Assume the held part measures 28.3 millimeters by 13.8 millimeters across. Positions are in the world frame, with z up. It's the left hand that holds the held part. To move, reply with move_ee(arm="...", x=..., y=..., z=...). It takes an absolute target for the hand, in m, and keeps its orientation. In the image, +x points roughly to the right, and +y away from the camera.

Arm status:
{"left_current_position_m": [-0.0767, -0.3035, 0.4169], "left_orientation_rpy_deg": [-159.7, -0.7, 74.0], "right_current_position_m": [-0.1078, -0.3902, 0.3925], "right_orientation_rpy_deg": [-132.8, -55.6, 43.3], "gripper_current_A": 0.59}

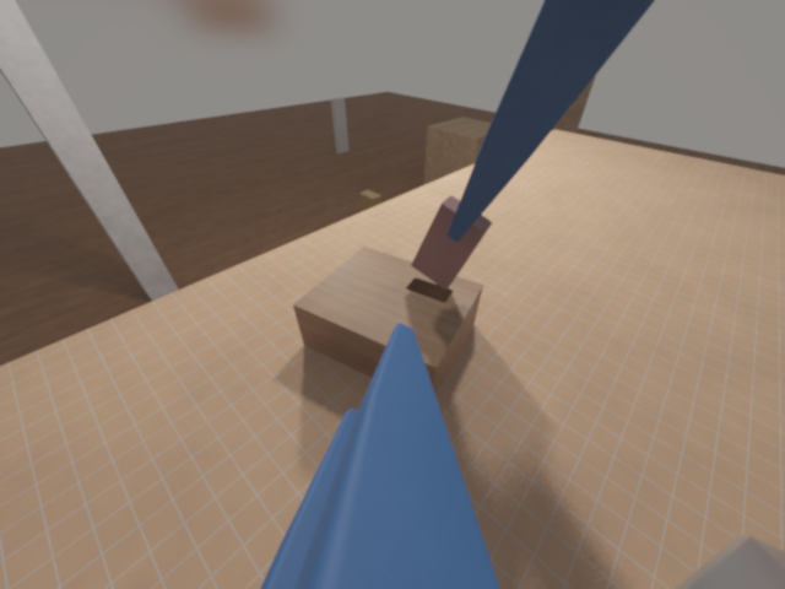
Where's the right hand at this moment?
[-0.1078, -0.3902, 0.3925]

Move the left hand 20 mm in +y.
move_ee(arm="left", x=-0.0767, y=-0.2835, z=0.4169)
